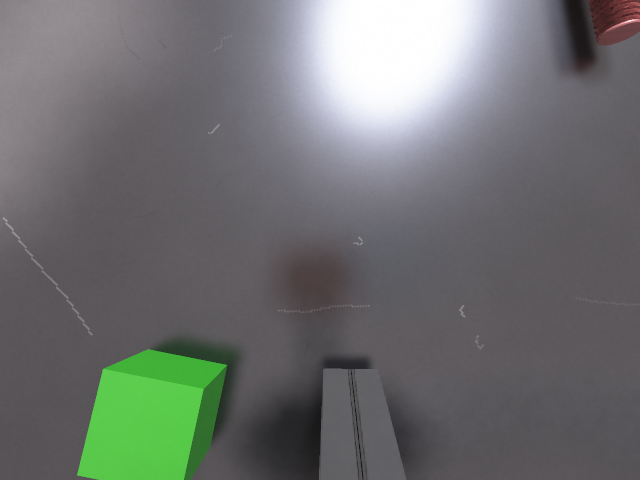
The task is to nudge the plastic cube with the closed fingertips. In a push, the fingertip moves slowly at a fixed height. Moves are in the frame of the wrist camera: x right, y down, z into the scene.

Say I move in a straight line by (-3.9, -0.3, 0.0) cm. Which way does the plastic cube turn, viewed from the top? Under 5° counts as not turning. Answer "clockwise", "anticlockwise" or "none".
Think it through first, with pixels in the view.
The push goes from (349, 390) to (209, 378).
In the view, it goes mostly left.
The center of mass is at (162, 412). Projected to the push's height, it's at (173, 403).
The push's line passes above the center of mass.
Pushing left, above the center of mass, turns it counterclockwise.
Answer: anticlockwise
